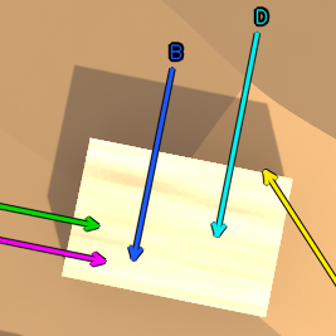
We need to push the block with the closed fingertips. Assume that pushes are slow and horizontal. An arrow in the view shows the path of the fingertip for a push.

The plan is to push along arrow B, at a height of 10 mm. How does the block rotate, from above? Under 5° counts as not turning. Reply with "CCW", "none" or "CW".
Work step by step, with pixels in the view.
The push goes from (172, 69) to (133, 258).
In the view, it goes mostly down.
The center of mass is at (177, 228).
The push's line passes left of the center of mass.
Pushing down, left of the center of mass, turns it counterclockwise.
Answer: CCW
